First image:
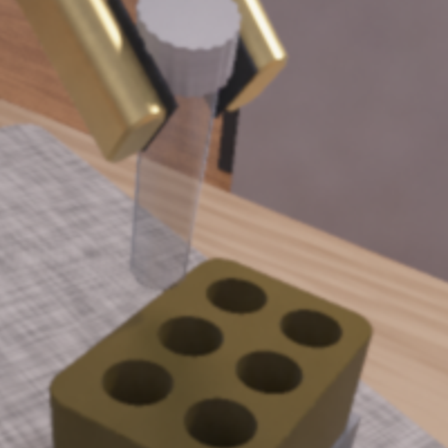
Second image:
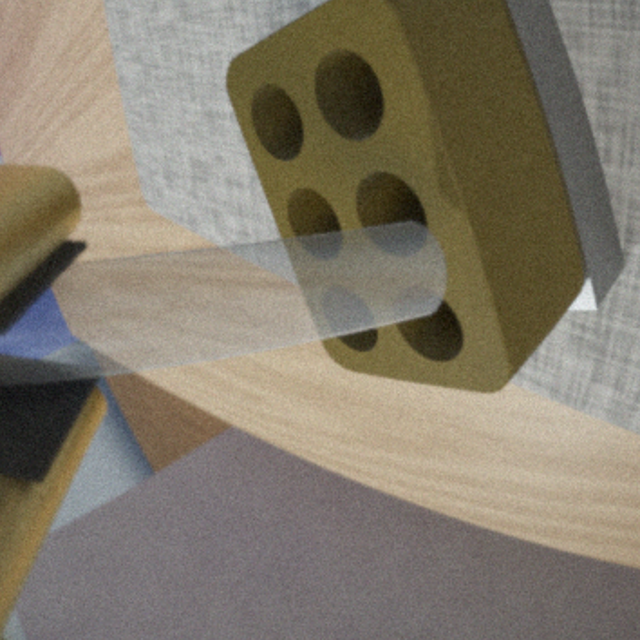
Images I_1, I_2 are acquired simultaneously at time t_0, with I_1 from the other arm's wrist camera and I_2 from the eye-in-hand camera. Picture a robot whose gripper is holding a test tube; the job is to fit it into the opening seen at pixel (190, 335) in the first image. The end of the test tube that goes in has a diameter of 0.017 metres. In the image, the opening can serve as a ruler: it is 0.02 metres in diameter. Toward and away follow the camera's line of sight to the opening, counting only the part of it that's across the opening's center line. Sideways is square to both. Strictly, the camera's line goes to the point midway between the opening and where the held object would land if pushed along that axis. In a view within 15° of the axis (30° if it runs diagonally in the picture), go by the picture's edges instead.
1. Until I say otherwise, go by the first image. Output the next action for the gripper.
Tilt the test tube's rear end 2.9° to the left and 21.2° away from the viewer, pivoting on its tip. Move the test tube 11.1 mm to the right and 14.2 mm toward the viewer. Then guide it straight in.
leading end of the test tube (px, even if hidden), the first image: [158, 268]
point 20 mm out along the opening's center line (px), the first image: [195, 278]
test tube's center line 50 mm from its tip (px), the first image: [173, 146]
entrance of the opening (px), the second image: [390, 215]
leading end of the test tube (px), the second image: [420, 267]
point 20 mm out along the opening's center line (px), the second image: [324, 254]
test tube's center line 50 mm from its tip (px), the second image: [136, 313]
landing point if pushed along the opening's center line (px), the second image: [460, 237]
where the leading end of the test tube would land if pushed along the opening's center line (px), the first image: [156, 304]

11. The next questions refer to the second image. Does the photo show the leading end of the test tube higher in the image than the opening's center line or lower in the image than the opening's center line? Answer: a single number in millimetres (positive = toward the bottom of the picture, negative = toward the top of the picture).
11.9
